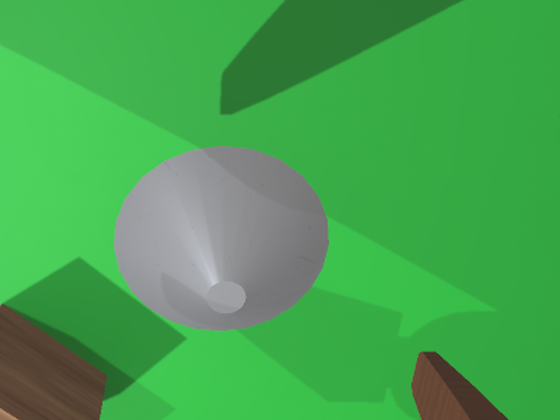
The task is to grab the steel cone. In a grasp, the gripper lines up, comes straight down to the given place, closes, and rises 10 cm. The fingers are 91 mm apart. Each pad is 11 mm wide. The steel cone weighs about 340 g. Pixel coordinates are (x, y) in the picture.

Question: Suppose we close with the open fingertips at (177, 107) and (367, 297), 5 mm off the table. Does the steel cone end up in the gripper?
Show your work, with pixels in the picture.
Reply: Way in: clear.
The fingers overlap it by 10 mm from their tips.
They meet a corner or a slope.
That's too steep for friction to hold.
Answer: No
